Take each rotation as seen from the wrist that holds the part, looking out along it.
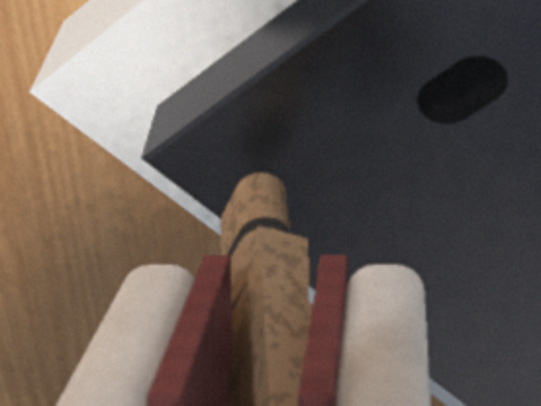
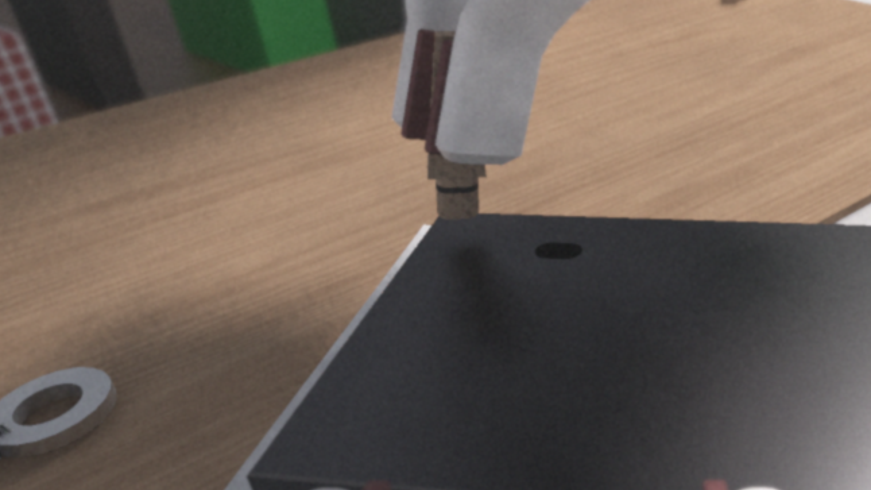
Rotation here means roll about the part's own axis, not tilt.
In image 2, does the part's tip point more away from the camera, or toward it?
away
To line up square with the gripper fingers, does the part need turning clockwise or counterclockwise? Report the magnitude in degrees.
26 degrees counterclockwise
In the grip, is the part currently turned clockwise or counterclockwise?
clockwise
